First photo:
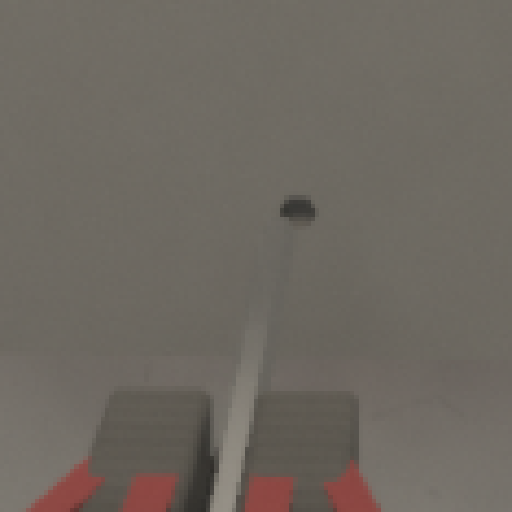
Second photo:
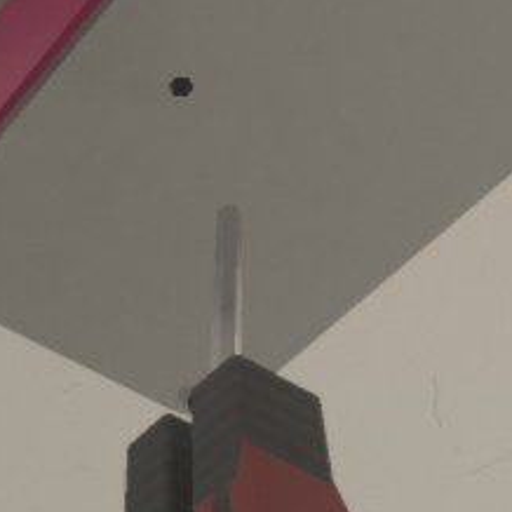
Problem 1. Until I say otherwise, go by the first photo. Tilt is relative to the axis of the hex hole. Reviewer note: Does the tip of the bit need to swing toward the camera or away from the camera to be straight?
The tip needs to swing 6° away from the camera.
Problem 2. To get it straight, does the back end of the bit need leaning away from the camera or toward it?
Toward the camera
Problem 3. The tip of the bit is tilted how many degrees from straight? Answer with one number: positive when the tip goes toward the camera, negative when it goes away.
+6°
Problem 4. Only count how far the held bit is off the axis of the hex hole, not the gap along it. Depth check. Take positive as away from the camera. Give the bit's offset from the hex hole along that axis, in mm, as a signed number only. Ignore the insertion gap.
-7.1
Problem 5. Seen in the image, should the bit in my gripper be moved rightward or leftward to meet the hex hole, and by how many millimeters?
Rightward, 1.4 mm
